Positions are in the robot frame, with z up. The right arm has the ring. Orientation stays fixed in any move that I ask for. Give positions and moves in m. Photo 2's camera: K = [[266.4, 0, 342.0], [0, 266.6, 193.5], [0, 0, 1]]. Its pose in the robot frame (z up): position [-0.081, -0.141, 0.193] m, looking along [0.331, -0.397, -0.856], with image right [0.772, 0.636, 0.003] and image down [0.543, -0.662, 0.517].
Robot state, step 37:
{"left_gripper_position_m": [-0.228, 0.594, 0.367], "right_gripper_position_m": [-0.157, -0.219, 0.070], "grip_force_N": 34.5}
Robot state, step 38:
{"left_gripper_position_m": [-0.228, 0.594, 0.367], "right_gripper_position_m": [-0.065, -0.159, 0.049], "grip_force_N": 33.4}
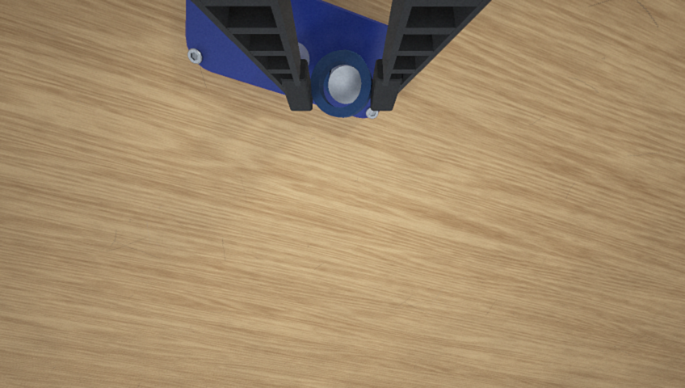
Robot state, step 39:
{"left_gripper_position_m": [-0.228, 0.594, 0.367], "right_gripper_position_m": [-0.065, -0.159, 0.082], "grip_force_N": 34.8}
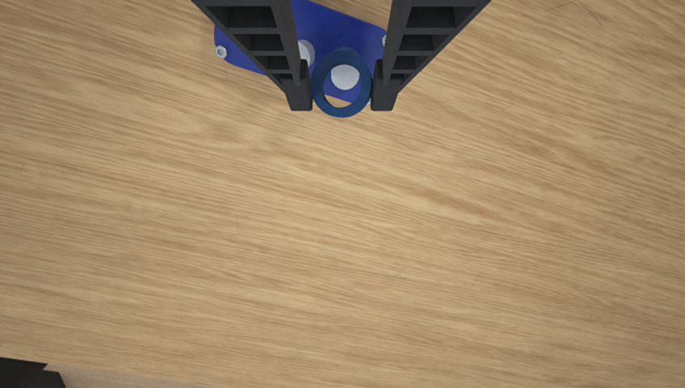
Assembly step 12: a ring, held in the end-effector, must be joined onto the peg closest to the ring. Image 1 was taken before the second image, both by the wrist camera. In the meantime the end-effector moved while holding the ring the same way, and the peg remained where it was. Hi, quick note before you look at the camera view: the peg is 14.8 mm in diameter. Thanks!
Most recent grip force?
34.8 N
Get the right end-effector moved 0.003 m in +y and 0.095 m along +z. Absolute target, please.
[-0.065, -0.156, 0.177]
